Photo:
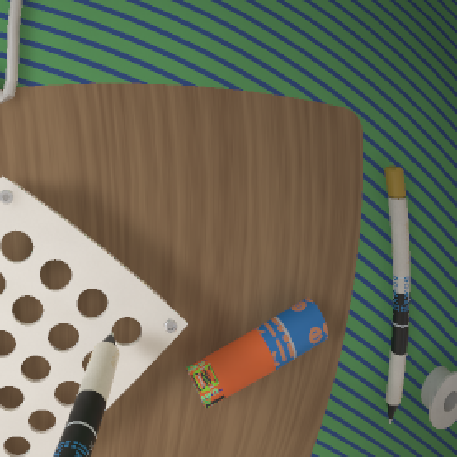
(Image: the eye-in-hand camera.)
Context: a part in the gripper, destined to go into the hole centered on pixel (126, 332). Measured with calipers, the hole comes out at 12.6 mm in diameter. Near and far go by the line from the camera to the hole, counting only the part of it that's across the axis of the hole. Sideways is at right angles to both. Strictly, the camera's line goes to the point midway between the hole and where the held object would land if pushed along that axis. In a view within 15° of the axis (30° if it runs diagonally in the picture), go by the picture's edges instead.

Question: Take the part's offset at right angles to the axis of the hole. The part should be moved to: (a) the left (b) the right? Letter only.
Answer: b
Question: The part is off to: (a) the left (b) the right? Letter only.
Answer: a
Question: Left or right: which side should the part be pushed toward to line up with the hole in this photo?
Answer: right
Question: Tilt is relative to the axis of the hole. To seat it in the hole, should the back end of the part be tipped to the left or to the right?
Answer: right
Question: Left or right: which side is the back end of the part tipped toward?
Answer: Left
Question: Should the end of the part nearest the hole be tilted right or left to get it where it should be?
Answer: left
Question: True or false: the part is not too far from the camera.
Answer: True
